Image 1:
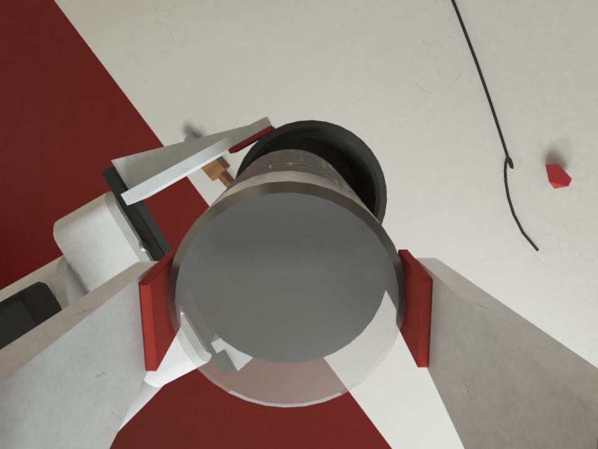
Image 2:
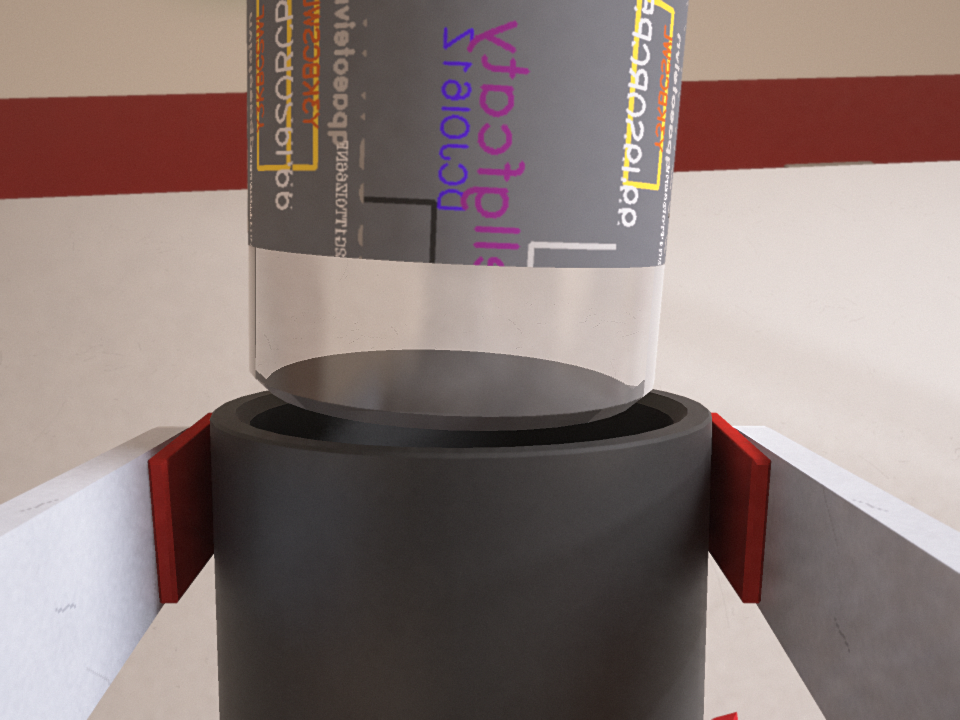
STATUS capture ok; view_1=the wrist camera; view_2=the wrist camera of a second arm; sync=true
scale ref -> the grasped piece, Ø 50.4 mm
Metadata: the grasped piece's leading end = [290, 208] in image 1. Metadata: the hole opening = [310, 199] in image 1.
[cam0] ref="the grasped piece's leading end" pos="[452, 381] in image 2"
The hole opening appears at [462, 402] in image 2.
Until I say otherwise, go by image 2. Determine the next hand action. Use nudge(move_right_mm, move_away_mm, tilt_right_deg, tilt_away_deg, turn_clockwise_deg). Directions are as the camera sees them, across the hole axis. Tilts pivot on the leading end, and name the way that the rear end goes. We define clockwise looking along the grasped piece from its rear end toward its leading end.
nudge(1.3, 9.6, -3, 5, 0)
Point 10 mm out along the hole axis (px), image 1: [312, 200]
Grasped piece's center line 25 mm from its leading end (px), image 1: [290, 220]
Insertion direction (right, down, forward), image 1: [-0.06, -0.13, 0.99]
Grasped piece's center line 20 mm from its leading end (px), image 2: [459, 223]
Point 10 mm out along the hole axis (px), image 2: [462, 331]
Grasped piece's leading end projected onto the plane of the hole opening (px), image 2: [452, 413]
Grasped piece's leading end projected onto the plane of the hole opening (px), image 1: [290, 207]
